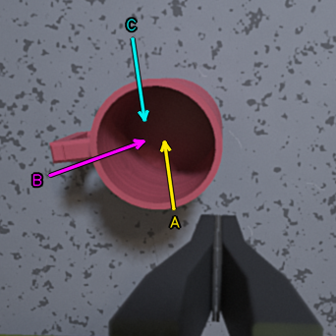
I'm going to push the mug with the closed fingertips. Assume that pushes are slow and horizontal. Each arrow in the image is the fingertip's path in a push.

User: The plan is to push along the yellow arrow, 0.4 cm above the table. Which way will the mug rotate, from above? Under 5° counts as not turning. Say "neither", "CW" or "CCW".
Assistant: neither
